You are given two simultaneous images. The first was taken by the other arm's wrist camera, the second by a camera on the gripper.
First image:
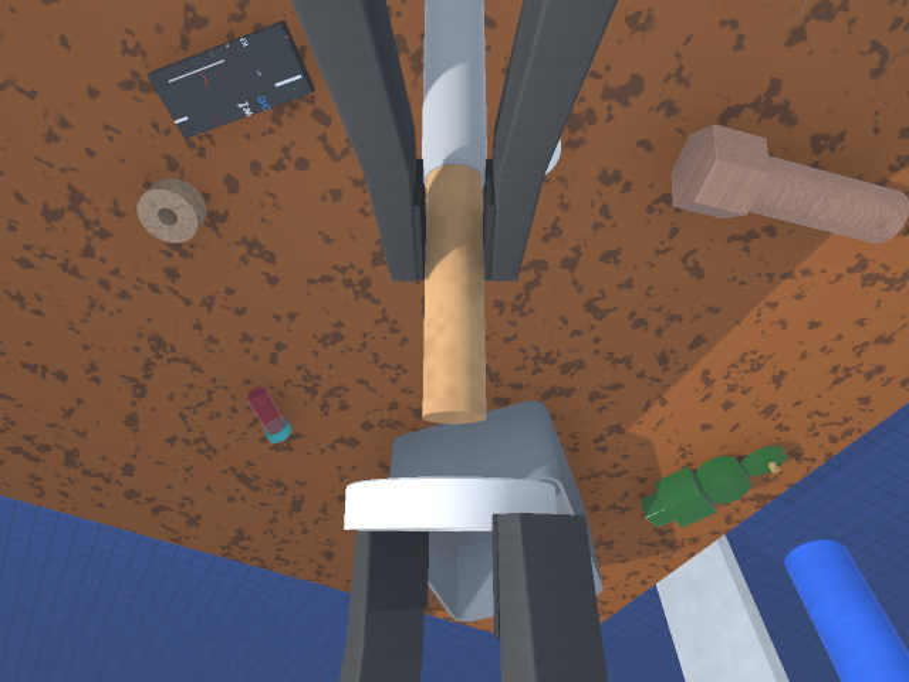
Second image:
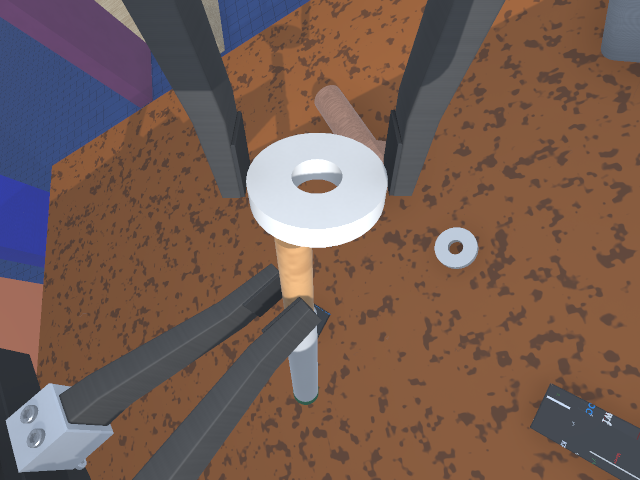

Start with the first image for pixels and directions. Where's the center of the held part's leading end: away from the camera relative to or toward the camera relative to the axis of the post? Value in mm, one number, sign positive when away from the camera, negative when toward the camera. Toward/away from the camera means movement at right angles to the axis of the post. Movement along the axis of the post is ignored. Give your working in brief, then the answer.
The first image: leading end at x=450, y=486, post at x=454, y=417
The second image: leading end at x=317, y=195, post at x=292, y=233
Let g be the gap along the axis, d the offset away from the first image's camera, and s the offset to the right in the first image
s ≈ -0.5 mm
In the first image it looks 10.6 mm out along the axis: 0.98 g + 0.2 d = 10.6
In the second image it looks 6.5 mm across the axis (right is positive): 0.86 d - 0.51 s = 6.5
Solving: g = 9.3 mm, d = 7.3 mm
=> 7.3
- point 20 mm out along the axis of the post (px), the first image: x=454, y=561
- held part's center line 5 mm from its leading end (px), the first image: x=450, y=520
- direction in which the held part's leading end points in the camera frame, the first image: [0.00, -0.95, 0.32]
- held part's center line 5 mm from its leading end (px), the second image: x=317, y=180
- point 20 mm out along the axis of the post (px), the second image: x=287, y=173
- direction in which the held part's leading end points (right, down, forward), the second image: [0.00, 0.63, 0.77]
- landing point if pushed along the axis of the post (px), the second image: x=317, y=222
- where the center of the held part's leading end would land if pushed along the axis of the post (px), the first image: x=451, y=426
